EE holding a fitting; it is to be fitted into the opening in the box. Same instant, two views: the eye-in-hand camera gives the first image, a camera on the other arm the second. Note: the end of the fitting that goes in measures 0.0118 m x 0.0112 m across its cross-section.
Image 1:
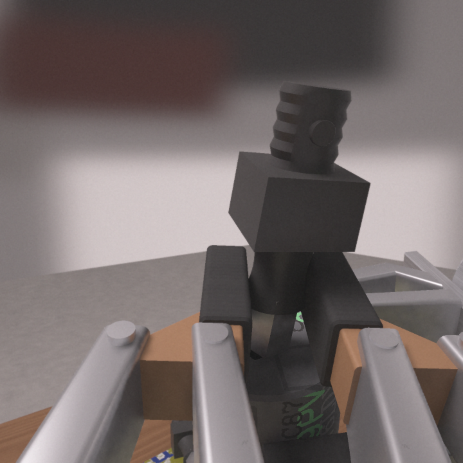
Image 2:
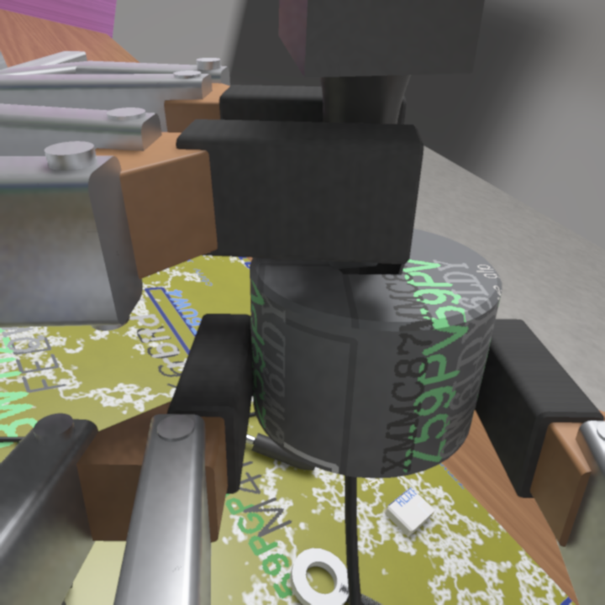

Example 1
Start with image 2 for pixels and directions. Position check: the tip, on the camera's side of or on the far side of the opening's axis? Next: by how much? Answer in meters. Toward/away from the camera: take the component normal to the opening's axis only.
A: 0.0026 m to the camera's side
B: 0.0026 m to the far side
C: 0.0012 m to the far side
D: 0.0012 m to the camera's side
D
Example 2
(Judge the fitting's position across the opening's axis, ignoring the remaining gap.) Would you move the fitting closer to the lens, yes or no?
No
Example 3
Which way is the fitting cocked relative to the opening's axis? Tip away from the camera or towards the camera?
away
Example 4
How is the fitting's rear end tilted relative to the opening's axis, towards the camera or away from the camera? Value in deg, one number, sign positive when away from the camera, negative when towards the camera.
-10
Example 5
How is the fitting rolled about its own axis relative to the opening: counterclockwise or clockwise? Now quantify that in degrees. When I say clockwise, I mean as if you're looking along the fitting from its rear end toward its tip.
8° counterclockwise
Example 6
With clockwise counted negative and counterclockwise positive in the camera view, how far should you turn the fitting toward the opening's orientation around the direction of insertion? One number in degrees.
-8°
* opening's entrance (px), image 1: [259, 339]
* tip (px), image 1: [264, 342]
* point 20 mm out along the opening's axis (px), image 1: [258, 272]
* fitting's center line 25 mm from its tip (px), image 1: [282, 255]
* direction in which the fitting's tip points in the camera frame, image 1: [-0.13, 0.91, 0.39]
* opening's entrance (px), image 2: [367, 258]
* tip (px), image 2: [348, 251]
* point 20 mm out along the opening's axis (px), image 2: [378, 138]
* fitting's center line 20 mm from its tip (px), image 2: [358, 134]
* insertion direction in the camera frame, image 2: [-0.03, 0.88, 0.47]
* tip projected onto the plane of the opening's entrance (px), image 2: [347, 260]
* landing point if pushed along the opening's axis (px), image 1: [264, 347]
